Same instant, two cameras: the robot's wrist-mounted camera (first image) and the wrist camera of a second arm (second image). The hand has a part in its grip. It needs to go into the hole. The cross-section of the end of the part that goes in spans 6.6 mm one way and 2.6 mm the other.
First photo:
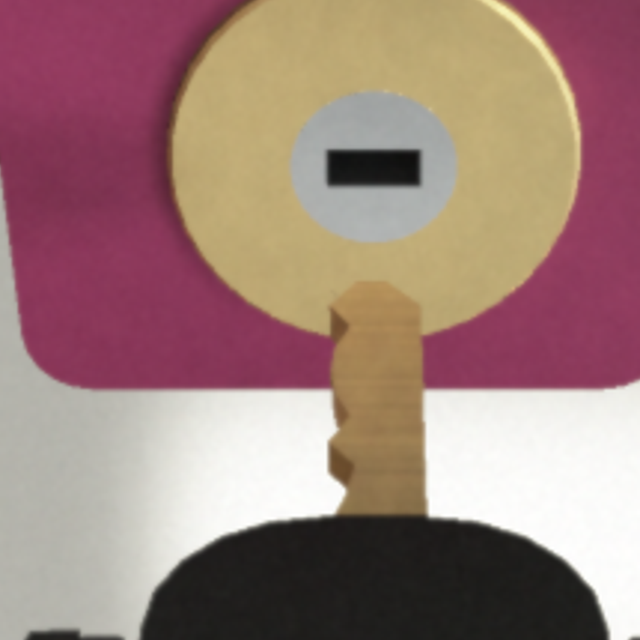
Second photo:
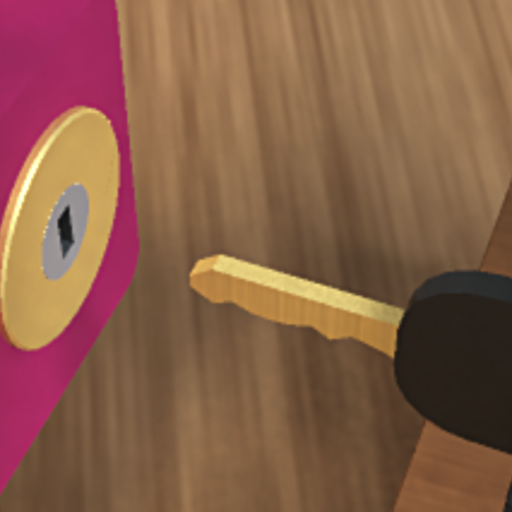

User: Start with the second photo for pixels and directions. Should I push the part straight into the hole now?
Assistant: Yes. It's lined up and straight, so slide it straight in.
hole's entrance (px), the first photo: (373, 168)
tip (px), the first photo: (371, 297)
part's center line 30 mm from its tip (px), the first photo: (373, 577)
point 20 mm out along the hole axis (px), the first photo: (375, 317)
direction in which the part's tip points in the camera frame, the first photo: [0.00, -0.69, 0.72]
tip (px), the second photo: (194, 273)
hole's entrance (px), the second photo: (65, 232)
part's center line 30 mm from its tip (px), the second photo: (430, 345)
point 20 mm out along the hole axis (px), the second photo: (212, 277)
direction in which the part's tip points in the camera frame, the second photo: [-0.92, -0.29, 0.27]
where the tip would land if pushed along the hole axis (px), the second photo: (65, 233)
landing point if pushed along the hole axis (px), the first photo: (370, 168)
